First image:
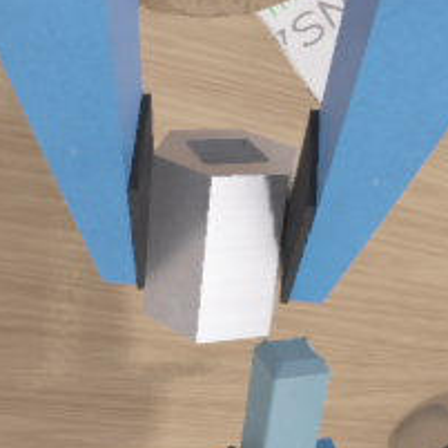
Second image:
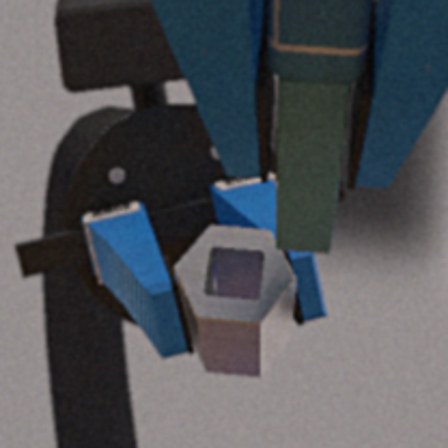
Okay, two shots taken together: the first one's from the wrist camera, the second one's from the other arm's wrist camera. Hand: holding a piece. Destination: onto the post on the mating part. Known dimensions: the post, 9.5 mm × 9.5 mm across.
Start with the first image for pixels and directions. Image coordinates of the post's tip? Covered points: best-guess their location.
(293, 349)

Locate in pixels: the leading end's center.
(211, 308)

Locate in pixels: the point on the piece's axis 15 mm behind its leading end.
(220, 218)

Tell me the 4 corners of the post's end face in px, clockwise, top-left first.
(260, 338), (306, 334), (326, 360), (279, 366)

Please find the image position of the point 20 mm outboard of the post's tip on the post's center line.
(311, 230)

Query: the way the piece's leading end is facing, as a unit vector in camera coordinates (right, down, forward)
[-0.06, 0.87, 0.48]

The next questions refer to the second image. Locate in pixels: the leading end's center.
(234, 272)

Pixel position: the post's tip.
(304, 233)

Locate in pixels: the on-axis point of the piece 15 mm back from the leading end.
(237, 309)

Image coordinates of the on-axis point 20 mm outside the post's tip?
(300, 285)

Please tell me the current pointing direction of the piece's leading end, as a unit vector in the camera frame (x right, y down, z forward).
[0.00, -0.55, -0.83]

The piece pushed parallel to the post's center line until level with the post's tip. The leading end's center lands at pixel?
(233, 259)

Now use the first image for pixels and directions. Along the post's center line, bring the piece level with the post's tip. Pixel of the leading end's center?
(208, 335)

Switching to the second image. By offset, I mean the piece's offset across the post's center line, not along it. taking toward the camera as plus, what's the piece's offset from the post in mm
+5.4 mm

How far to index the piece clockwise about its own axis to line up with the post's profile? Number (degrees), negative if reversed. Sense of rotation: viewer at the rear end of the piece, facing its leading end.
0.6

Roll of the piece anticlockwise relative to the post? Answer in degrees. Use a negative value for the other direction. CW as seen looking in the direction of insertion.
0.6

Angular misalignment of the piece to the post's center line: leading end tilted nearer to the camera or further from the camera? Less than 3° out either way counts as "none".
none

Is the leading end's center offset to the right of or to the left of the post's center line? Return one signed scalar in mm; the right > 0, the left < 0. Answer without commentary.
-12.1
